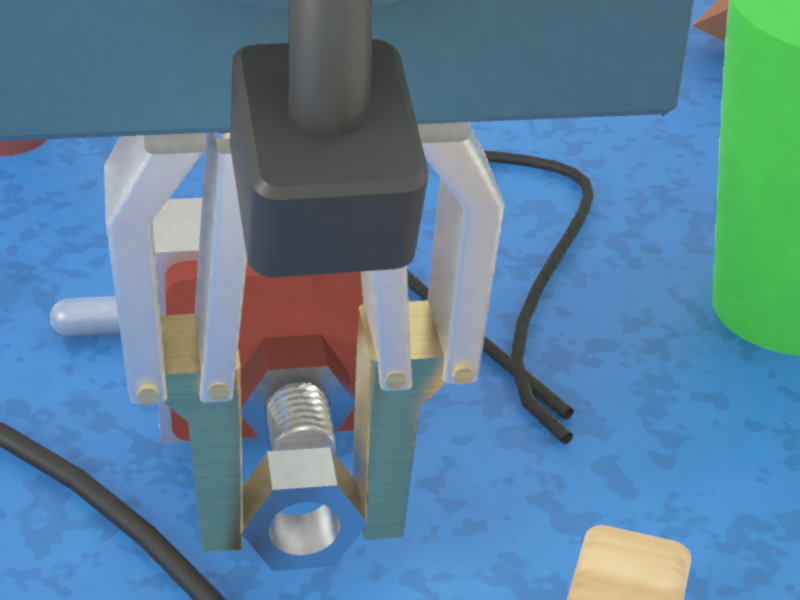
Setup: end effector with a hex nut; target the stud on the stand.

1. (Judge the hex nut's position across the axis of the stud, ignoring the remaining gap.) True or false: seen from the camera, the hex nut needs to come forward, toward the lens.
True
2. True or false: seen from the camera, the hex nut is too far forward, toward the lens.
False
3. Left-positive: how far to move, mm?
-3.1 mm
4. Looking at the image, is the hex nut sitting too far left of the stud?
Yes
